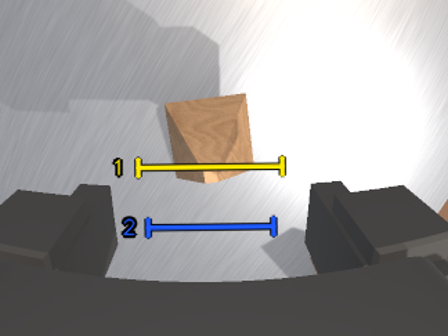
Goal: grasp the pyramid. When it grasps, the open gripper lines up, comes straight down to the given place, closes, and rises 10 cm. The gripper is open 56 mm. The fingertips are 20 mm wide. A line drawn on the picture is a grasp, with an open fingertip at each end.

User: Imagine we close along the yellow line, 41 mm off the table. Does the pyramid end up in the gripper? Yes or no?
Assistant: Yes
